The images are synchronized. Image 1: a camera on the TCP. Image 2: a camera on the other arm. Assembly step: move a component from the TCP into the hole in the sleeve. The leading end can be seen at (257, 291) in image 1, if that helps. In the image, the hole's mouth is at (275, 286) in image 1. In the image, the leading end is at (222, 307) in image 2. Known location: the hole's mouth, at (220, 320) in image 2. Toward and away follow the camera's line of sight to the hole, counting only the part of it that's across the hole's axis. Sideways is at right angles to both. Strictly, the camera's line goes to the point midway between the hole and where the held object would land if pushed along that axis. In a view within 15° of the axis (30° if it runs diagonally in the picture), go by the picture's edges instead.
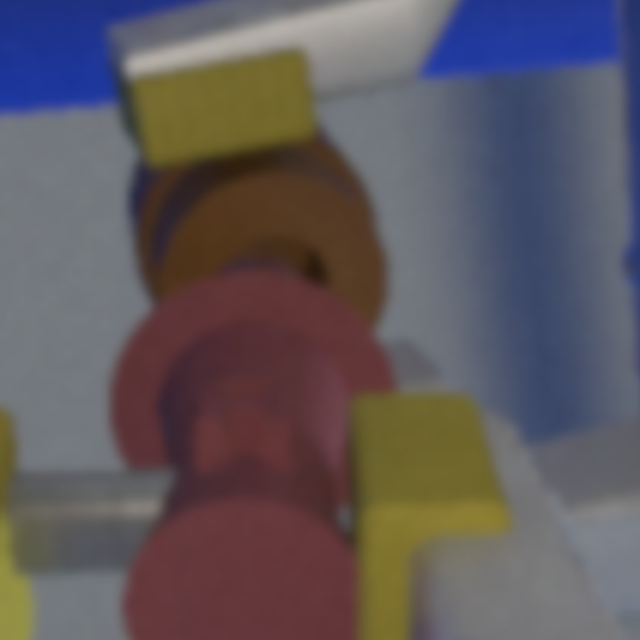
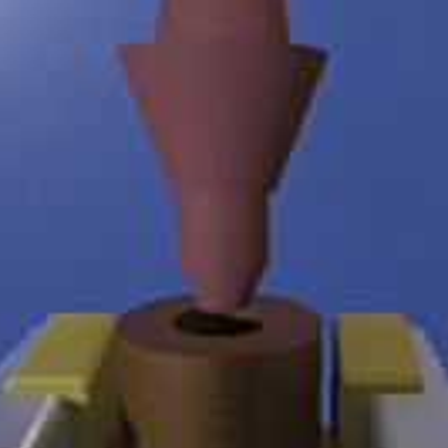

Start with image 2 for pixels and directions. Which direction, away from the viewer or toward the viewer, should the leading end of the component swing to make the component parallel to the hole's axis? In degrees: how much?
7.7° away
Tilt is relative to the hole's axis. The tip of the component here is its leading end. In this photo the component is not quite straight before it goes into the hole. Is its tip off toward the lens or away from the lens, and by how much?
Toward the lens, 7.7°
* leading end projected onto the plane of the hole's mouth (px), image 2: (223, 315)
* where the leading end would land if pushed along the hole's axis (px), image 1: (256, 288)
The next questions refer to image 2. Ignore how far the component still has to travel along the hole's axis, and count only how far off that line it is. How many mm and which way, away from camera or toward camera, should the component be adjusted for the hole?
2 mm toward the camera.
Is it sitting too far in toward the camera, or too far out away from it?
Too far out away from it
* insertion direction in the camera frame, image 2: [-0.01, 0.97, 0.25]
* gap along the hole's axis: 1 mm
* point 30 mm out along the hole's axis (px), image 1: (336, 431)
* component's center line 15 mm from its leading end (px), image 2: (223, 150)
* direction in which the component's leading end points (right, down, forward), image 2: [-0.01, 0.99, 0.11]
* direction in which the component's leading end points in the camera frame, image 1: [-0.01, -0.35, 0.94]
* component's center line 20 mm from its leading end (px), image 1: (254, 387)
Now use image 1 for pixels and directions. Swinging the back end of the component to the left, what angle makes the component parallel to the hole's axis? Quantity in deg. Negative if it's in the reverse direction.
-7.5
